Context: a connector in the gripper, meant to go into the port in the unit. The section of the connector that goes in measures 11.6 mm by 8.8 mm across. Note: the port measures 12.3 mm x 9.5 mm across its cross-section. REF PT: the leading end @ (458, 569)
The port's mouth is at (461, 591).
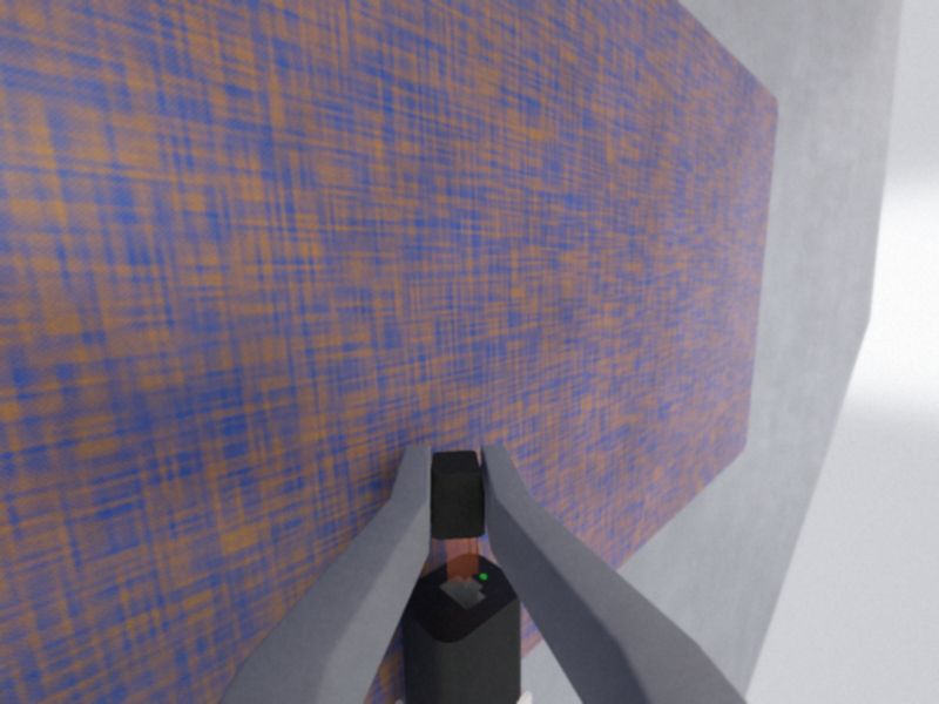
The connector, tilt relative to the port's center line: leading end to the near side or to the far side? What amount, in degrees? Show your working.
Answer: If it were straight, the connector would be seen about 53° from end-on
It's seen about 53° from end-on
Its rear end leans 53 - 53 = 0°
Answer: 0°
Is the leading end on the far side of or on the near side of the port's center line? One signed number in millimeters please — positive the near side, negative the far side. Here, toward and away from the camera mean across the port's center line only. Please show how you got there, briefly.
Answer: Leading end at (458, 569), port at (461, 591)
Gap along the axis ≈ 6.7 mm
Pushed straight in, it lands at (459, 589)
Its miss has a component of 1.8 px to the far side
Scale that way ≈ 2.51 px/mm
Offset = 1.8 / 2.51 = 0.7 mm
Answer: -0.7
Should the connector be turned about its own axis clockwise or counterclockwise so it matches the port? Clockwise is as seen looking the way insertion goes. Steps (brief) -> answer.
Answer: Across its leading end, its midline runs from (443, 570) to (473, 568)
Matched to the port, that would run from (447, 576) to (470, 562)
So it's rolled about 38° clockwise
Answer: counterclockwise
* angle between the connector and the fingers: 94°
